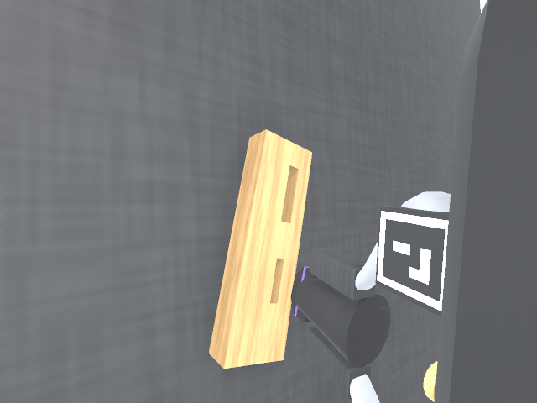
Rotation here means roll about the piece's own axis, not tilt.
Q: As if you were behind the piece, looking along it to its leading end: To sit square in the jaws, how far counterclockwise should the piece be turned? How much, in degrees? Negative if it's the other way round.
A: 13

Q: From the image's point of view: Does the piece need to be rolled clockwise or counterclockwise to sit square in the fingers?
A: counterclockwise
